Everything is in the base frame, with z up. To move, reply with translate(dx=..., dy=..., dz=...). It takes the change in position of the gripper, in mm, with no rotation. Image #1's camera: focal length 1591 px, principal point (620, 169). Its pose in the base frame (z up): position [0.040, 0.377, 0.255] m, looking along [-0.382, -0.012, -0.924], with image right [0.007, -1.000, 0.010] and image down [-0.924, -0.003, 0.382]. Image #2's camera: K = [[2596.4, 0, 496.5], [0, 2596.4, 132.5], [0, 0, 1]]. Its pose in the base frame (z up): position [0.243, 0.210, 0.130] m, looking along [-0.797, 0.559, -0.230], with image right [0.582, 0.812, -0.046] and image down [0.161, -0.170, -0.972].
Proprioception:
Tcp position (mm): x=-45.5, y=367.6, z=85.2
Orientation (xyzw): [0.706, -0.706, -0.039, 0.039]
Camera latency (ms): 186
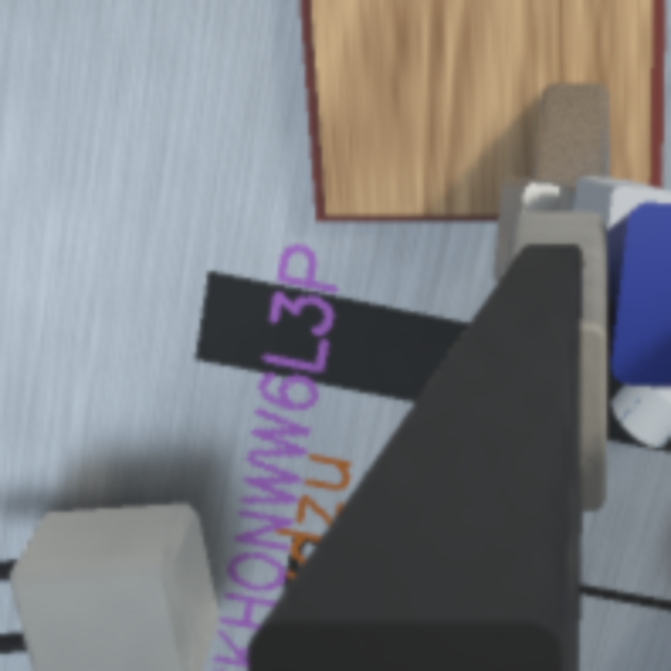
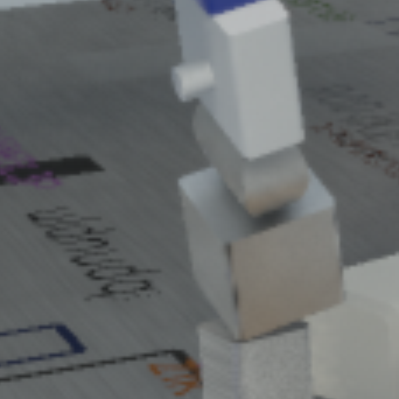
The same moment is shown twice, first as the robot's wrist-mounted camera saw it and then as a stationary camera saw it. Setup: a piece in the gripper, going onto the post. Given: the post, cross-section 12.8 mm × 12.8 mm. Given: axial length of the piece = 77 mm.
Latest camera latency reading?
186 ms
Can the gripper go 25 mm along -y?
translate(dx=0.0, dy=-25.0, dz=0.0)
